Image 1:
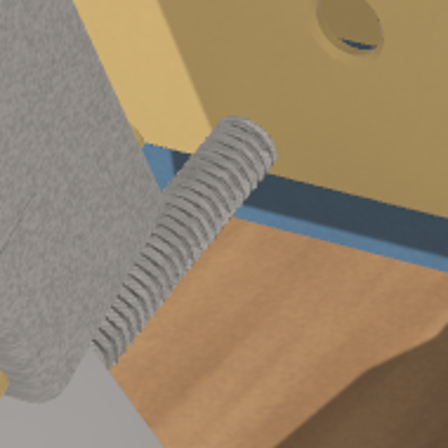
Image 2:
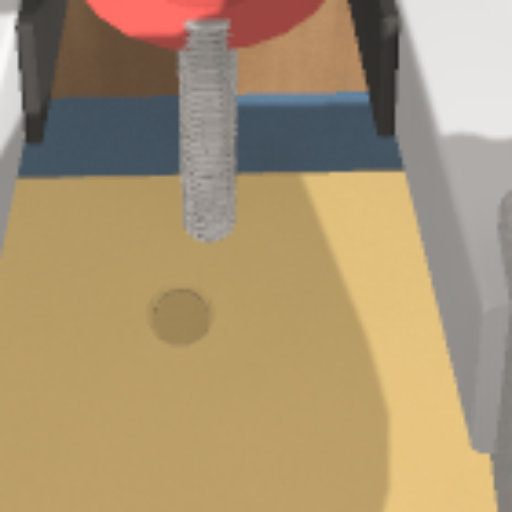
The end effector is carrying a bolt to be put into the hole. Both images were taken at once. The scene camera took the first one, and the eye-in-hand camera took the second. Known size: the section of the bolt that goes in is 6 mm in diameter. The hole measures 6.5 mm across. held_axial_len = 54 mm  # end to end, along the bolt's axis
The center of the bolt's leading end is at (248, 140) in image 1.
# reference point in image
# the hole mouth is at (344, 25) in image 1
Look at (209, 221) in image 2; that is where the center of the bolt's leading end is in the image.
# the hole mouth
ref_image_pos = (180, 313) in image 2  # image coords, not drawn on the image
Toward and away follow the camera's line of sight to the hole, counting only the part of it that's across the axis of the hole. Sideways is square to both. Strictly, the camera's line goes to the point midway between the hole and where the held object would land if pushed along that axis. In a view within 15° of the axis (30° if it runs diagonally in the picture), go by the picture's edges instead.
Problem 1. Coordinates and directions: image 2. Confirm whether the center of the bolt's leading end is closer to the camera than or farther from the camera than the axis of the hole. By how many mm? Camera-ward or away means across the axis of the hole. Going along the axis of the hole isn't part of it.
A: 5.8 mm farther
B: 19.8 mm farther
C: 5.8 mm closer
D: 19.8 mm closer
A
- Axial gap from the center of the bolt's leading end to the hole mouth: 11.0 mm
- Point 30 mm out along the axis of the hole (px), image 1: (144, 209)
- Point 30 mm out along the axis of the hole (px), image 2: (172, 189)

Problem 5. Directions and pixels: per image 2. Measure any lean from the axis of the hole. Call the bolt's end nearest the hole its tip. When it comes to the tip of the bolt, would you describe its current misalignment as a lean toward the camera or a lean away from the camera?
Toward

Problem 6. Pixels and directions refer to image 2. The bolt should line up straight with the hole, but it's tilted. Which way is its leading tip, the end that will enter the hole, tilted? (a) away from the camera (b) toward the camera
b
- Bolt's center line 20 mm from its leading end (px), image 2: (208, 102)

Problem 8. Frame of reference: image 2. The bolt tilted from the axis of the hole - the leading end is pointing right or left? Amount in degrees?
1° left

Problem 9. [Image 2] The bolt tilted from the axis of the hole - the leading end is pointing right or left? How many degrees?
1° left
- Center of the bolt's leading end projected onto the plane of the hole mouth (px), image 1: (317, 76)
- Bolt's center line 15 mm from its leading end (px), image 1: (152, 259)

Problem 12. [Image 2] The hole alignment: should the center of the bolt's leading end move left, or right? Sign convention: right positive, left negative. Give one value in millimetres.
-3.7

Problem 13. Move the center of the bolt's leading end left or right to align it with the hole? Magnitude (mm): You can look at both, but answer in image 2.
3.7 mm left
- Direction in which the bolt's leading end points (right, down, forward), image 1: [0.48, -0.64, 0.60]
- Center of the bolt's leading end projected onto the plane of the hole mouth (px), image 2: (210, 264)

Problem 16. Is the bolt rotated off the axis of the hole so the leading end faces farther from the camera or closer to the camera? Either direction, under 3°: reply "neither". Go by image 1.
Closer
